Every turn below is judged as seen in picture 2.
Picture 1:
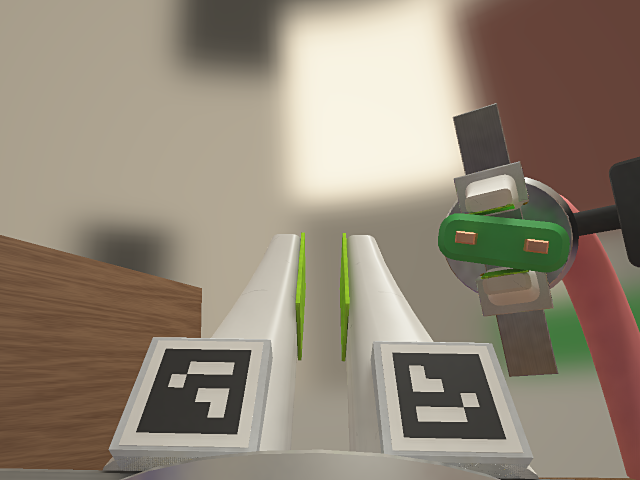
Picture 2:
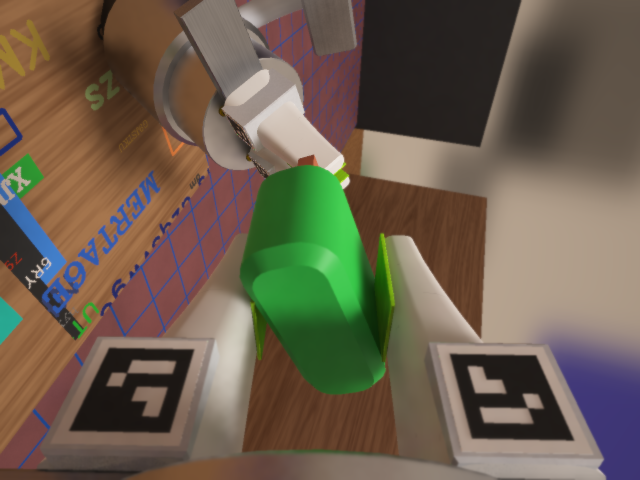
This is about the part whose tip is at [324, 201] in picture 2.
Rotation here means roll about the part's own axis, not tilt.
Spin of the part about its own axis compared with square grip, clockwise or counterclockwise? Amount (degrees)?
Counterclockwise, 18.9°

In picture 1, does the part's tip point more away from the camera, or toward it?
Toward

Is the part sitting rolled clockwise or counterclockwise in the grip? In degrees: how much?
Counterclockwise, 18.9°

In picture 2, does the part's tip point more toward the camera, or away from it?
Away
